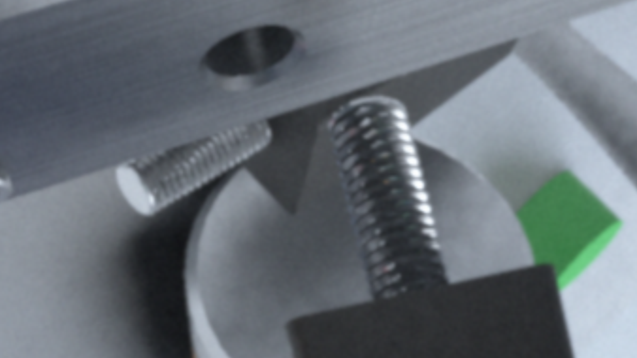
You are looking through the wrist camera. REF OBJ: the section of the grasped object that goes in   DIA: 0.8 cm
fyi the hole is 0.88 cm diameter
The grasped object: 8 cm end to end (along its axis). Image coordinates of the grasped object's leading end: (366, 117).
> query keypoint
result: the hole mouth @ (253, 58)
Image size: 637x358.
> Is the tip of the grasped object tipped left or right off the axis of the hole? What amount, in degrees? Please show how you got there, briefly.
Tip at (366, 117)
20 mm back along its center line: (413, 303)
If it were straight, that would be at (437, 300)
The difference has a component of 23.4 px left
At about 10.47 px/mm, that's 23.4 / 10.47 = 2.2 mm
Its rear end leans asin(2.2 / 20) = 6° that way, so its tip points right
=> Right, 6 degrees
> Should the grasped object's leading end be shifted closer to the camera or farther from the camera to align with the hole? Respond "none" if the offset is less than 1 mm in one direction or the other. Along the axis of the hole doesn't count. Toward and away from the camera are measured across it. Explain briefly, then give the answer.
Tip at (366, 117), hole at (253, 58)
Gap along the axis ≈ 6.9 mm
Pushed straight in, it lands at (343, 57)
Its miss has a component of 28.7 px farther from the camera
Scale that way ≈ 5.3 px/mm
Offset = 28.7 / 5.3 = 5.4 mm
=> Closer
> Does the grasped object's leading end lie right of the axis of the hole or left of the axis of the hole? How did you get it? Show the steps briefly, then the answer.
Tip at (366, 117), hole at (253, 58)
Gap along the axis ≈ 6.9 mm
Pushed straight in, it lands at (343, 57)
Its miss has a component of 84.8 px right
Scale that way ≈ 10.3 px/mm
Offset = 84.8 / 10.3 = 8.2 mm
=> Right
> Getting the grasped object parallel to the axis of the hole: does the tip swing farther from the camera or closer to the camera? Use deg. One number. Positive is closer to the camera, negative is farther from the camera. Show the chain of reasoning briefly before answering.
If it were straight, the grasped object would be seen about 65° from end-on
It's seen about 61° from end-on
Its rear end leans 65 - 61 = 4° closer to the camera, so its tip points farther from the camera
=> +4
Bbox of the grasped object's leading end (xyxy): [328, 96, 404, 137]
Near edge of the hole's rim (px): (242, 35)
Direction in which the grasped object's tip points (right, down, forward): [-0.25, -0.94, 0.22]
